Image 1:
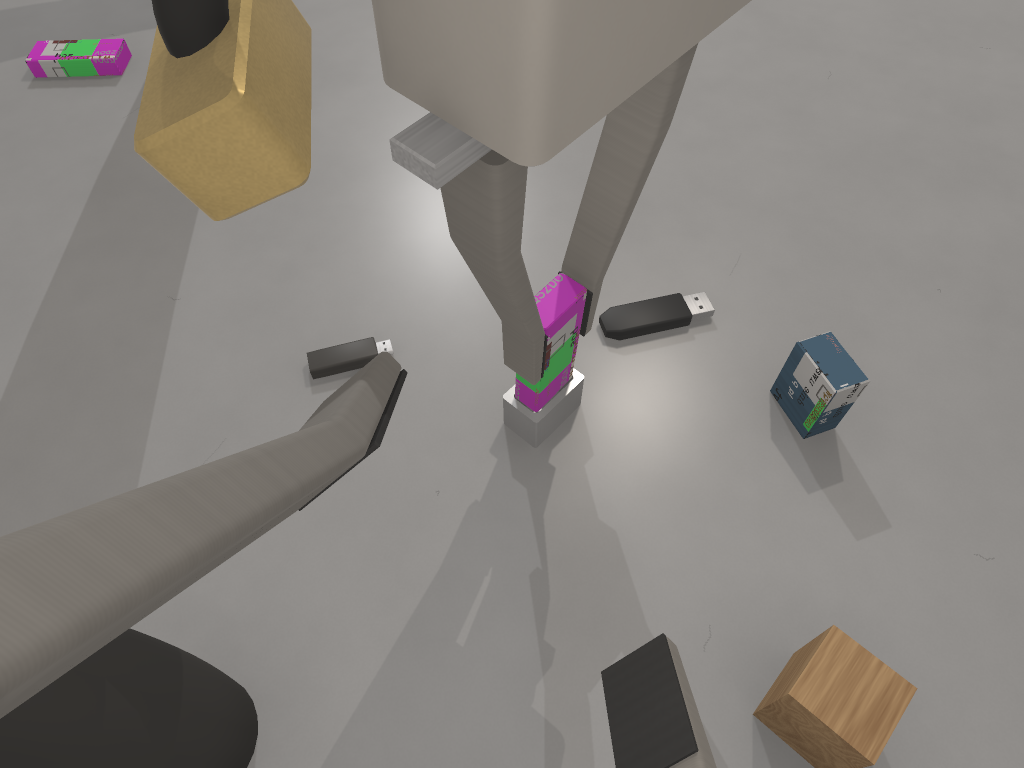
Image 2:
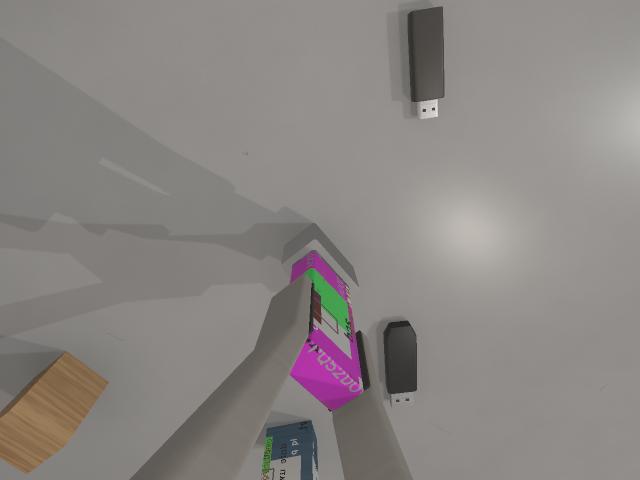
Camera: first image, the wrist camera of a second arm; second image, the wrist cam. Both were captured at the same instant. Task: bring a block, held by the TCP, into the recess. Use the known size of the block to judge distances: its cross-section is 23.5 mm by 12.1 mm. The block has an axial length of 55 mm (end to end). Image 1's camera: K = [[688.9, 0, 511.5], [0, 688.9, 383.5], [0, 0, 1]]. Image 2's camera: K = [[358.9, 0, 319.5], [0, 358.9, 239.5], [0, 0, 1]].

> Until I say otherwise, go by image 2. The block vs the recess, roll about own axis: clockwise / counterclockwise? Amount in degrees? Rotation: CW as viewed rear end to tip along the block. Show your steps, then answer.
Across its tip, its midline runs from (310, 286) to (331, 270)
Matched to the recess, that would run from (310, 285) to (331, 270)
So it's rolled about 2° counterclockwise
=> Counterclockwise, 2°

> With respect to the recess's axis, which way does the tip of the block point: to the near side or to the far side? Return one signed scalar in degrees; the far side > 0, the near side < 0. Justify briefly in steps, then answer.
Tip at (320, 278)
50 mm back along its center line: (321, 364)
If it were straight, that would be at (328, 360)
The difference has a component of 3.1 px to the far side
At about 2.87 px/mm, that's 3.1 / 2.87 = 1.1 mm
Its rear end leans asin(1.1 / 50) = 1° that way, so its tip points to the near side
=> -1

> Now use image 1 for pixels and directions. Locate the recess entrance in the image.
(543, 386)

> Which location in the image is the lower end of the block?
(543, 386)

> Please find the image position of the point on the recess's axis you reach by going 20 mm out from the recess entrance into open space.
(545, 357)

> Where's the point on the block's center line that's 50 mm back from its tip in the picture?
(552, 309)

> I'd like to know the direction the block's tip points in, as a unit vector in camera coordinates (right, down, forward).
[-0.02, 0.53, 0.85]

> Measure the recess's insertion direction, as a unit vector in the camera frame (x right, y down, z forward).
[0.01, 0.56, 0.83]

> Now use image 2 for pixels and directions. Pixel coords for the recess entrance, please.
(321, 278)

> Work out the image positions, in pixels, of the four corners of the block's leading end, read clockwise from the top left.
(292, 267), (313, 251), (348, 288), (328, 303)

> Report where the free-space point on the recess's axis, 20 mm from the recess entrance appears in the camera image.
(323, 303)

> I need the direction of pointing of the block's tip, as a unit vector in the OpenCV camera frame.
[0.00, -0.39, 0.92]

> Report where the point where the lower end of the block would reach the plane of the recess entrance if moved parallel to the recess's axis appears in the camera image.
(320, 277)

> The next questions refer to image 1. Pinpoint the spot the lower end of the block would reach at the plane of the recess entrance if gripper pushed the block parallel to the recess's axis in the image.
(543, 386)
